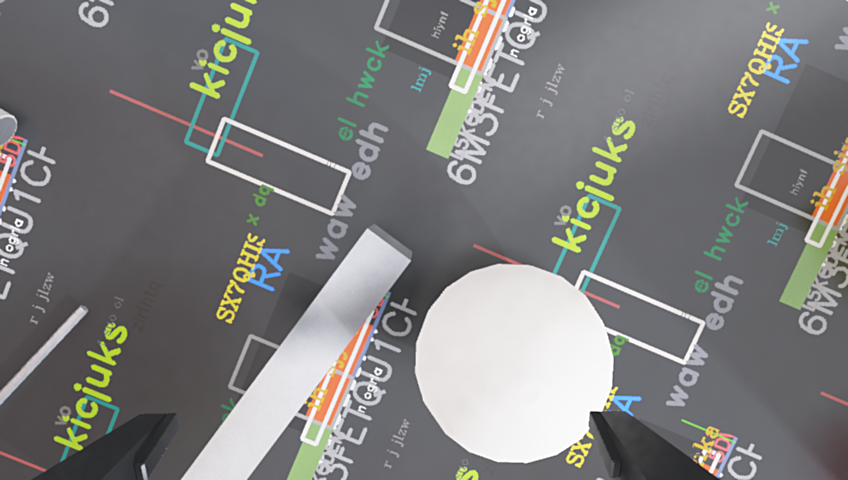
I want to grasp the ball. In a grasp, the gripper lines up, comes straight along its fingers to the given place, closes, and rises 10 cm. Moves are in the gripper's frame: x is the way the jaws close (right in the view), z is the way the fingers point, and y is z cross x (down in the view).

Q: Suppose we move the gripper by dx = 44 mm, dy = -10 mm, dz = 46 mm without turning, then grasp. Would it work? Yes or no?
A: No

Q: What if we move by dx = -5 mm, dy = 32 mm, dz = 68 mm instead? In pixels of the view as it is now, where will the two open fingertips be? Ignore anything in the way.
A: (251, 376) and (519, 374)

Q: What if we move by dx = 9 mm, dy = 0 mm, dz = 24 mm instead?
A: (244, 368) and (597, 366)

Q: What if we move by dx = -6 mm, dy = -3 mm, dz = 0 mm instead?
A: (151, 410) and (563, 407)

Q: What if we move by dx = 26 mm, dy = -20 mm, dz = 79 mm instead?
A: (328, 235) and (606, 234)

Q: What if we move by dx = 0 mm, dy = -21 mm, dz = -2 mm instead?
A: (161, 349) and (598, 347)

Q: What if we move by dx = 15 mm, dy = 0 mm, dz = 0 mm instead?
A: (241, 419) and (650, 416)

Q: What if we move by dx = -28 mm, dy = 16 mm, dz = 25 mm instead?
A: (125, 411) and (465, 409)
